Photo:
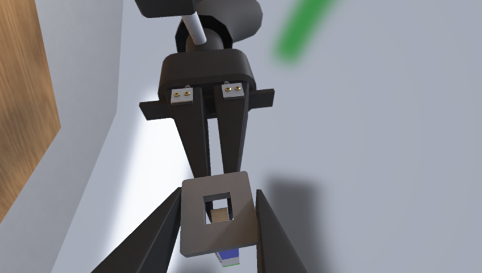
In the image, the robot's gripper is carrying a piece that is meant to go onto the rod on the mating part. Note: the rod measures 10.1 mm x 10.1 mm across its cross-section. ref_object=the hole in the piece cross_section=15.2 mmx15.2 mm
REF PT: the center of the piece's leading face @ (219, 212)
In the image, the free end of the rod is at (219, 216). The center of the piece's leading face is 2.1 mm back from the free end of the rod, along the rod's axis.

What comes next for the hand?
It's lined up and straight, so guide it straight on.
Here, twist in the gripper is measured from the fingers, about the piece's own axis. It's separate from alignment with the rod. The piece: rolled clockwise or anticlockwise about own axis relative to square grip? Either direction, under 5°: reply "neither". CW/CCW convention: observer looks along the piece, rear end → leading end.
Anticlockwise
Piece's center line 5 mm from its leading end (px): (218, 209)
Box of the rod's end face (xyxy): [211, 207, 228, 226]
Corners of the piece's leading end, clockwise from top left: (185, 186), (246, 177), (260, 244), (183, 258)
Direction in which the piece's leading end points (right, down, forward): [0.01, 0.63, 0.78]
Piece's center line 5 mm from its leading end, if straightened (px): (218, 209)
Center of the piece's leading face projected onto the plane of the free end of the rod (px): (219, 214)
